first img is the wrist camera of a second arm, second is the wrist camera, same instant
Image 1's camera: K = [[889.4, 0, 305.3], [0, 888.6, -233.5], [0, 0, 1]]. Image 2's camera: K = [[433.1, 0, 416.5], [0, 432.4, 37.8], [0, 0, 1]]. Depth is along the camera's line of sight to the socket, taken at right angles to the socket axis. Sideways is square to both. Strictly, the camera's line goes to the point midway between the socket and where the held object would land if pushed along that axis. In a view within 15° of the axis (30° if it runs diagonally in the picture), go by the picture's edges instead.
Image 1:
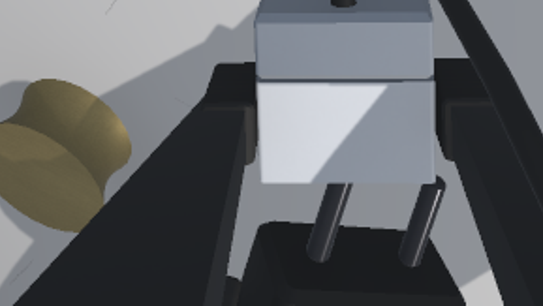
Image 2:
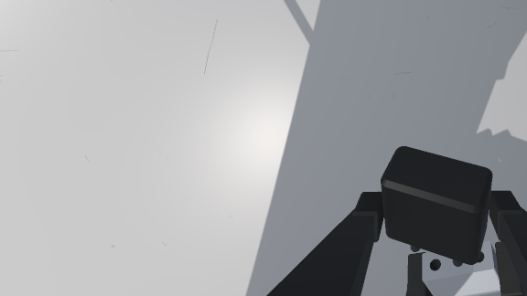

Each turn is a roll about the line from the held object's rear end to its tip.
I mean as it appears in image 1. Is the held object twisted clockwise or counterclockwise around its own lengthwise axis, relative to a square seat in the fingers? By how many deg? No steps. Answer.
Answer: counterclockwise, 20°
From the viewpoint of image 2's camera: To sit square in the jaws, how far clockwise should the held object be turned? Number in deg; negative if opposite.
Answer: -20
